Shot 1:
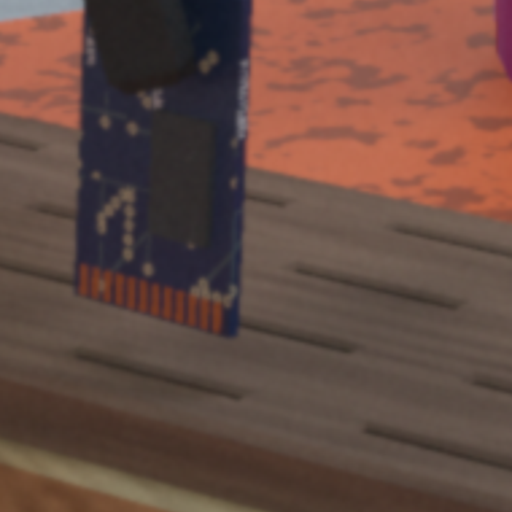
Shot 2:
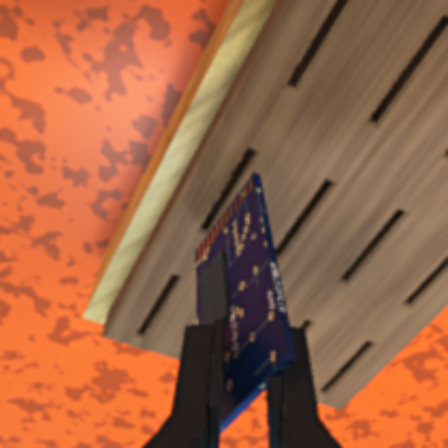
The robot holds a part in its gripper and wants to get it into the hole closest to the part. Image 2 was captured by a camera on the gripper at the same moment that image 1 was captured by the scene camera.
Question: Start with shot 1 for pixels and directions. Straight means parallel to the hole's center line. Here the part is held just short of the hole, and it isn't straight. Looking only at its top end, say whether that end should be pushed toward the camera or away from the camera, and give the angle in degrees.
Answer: Toward the camera, 4.8°
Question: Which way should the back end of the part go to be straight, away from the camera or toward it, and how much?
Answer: Toward the camera, 4.8 degrees.
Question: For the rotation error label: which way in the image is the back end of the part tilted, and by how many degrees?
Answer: Right, 4.4°
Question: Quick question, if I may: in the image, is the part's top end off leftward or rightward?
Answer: It is off 4.4° rightward.
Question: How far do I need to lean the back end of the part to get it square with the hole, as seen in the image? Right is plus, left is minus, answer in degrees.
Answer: -4.4°
